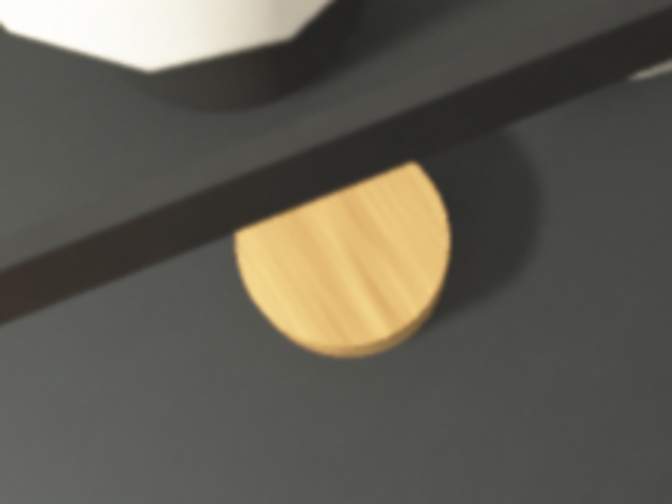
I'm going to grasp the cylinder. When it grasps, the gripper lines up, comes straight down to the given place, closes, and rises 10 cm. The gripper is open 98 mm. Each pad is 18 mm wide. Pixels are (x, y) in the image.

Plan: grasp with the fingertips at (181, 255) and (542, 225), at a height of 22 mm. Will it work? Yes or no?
Yes
